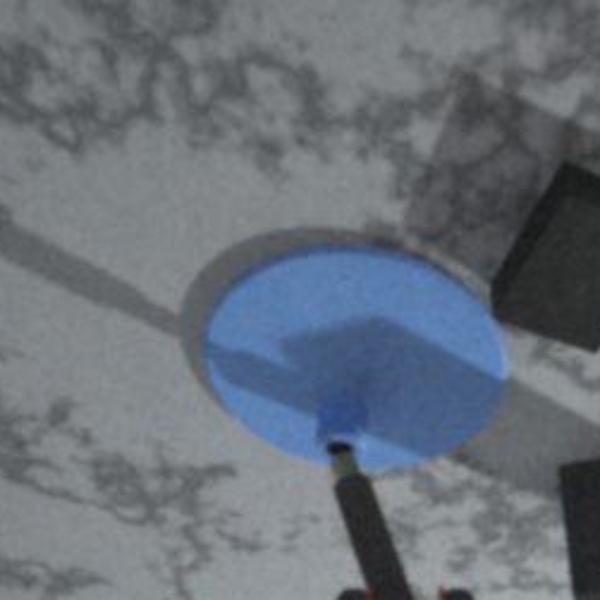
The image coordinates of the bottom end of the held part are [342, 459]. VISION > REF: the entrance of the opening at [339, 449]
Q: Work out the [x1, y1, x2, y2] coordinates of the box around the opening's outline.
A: [325, 440, 354, 458]
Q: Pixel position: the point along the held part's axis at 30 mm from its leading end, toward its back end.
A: [386, 582]
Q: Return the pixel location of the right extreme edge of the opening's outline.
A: [354, 451]
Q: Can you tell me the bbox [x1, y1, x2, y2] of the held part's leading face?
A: [330, 450, 355, 468]
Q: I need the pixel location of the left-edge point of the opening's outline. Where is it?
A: [325, 448]
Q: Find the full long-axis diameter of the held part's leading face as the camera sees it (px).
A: 26 px
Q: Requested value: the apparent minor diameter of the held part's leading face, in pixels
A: 16 px
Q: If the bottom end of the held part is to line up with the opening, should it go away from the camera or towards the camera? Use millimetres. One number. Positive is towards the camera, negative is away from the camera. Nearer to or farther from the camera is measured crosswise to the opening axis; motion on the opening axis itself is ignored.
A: -0.9
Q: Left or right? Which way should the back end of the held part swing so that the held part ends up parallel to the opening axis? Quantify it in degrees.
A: Left, 19°
